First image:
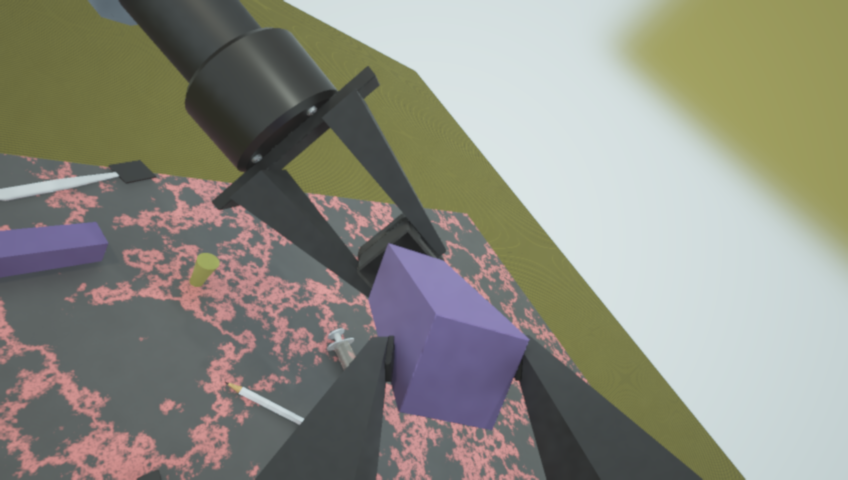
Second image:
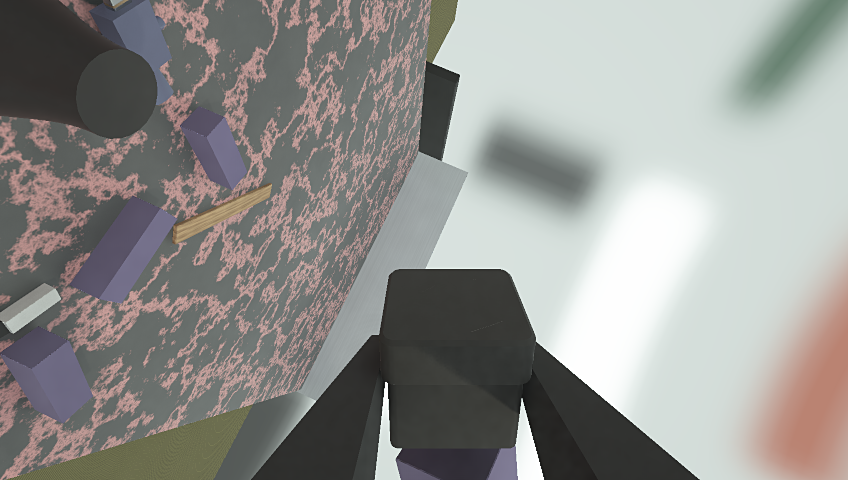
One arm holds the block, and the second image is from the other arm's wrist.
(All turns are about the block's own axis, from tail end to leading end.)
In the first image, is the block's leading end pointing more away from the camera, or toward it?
Away

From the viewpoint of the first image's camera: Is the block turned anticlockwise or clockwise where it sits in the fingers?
Clockwise

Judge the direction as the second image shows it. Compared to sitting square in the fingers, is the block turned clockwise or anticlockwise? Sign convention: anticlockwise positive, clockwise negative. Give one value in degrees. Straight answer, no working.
21.0

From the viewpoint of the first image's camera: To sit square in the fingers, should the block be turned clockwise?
No
